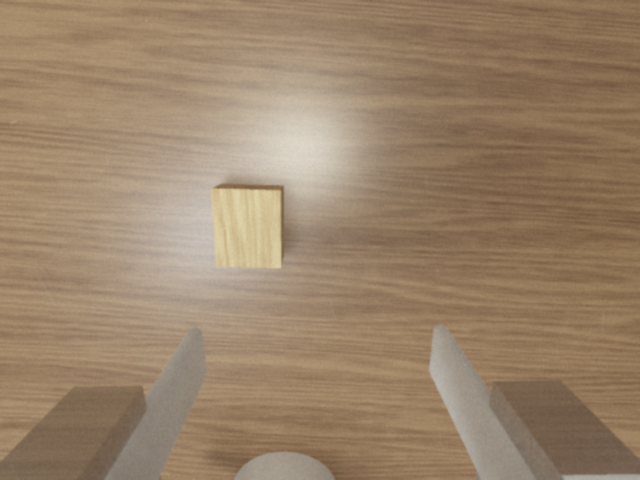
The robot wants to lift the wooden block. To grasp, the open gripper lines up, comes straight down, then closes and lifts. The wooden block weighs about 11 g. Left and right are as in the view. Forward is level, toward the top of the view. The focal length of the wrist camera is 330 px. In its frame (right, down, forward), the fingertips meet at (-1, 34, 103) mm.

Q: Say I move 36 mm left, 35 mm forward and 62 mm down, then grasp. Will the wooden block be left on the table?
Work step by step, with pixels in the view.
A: Open fingertips: (160, 200) and (314, 199)
Their height above the table: 9 mm
Way in: clear.
The fingers overlap it by 7 mm from their tips.
Width at the pads: 30 mm
Once gripped, the pads press on it head-on.
Weight: about 11 g
Center of mass: (250, 225), 12 mm horizontally from the middle of where it's gripped
The pads can hold that.
Answer: No.
